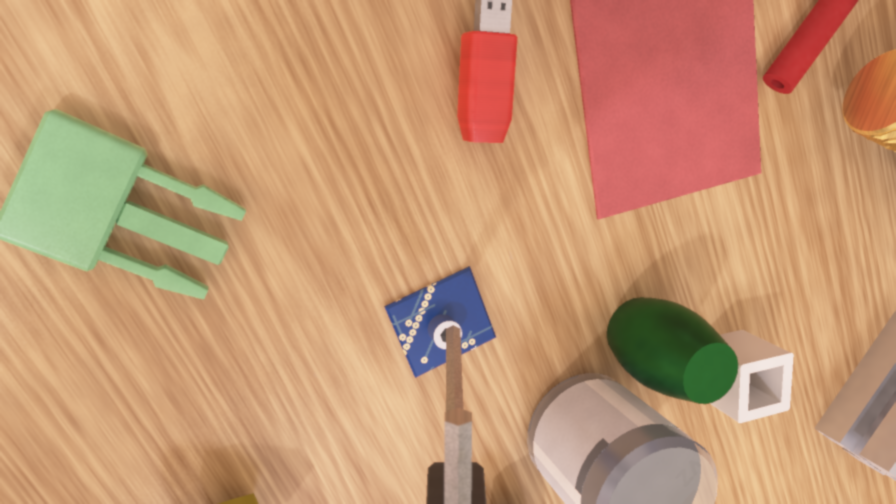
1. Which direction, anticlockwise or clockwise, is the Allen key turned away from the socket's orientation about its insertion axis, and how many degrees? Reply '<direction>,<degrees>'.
clockwise,20
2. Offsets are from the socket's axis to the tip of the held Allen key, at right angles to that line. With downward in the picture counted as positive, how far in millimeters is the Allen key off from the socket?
-6 mm
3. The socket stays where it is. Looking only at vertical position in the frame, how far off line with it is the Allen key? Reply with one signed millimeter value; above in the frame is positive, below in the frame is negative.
+6 mm
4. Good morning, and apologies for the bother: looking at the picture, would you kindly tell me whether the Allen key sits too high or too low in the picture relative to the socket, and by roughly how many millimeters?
Too high, by 6 mm
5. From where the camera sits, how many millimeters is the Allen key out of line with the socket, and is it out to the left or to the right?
3 mm, to the left
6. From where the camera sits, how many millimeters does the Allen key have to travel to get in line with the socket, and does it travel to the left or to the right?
3 mm, to the right
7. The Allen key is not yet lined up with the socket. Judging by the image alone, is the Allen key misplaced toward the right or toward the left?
Toward the left
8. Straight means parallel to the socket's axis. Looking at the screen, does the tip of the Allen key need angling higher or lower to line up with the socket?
Lower
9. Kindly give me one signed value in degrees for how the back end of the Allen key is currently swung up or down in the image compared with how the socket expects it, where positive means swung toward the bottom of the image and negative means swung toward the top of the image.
+6°
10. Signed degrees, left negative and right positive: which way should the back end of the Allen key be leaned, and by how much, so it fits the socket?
+18°
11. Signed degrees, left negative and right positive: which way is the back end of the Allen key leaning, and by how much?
-18°
